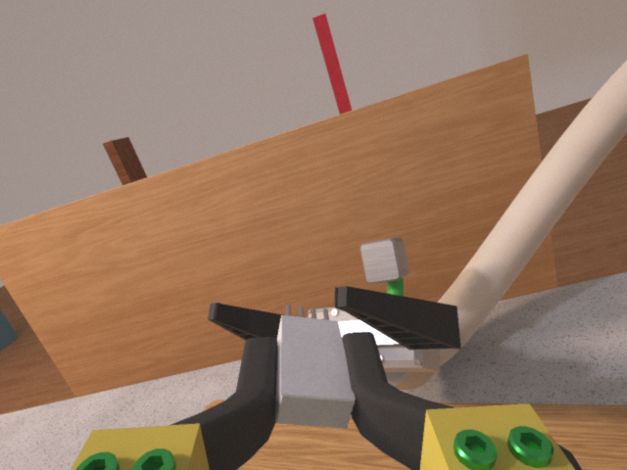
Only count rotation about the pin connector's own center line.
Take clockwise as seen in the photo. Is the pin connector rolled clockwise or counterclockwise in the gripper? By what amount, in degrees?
12° clockwise
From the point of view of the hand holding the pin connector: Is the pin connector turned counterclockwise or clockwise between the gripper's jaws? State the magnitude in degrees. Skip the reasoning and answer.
12° clockwise
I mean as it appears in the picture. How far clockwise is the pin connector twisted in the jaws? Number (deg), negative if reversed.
12
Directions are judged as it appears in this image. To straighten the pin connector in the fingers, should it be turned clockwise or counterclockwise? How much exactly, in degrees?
12° counterclockwise
